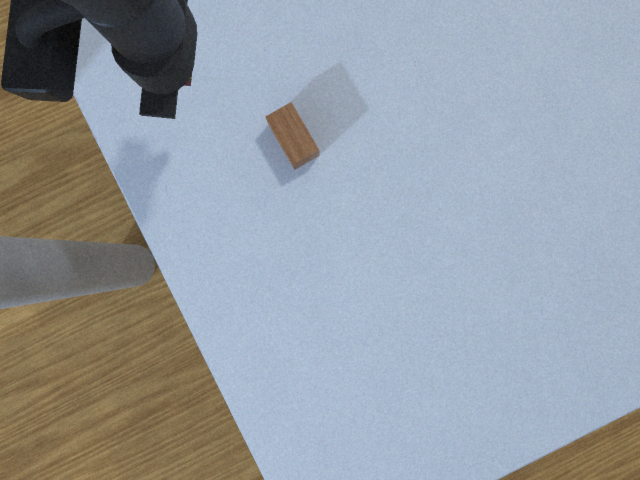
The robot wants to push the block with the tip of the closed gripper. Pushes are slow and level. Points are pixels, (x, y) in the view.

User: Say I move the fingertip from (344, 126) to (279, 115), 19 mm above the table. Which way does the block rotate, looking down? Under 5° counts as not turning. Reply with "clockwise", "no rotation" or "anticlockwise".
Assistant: anticlockwise
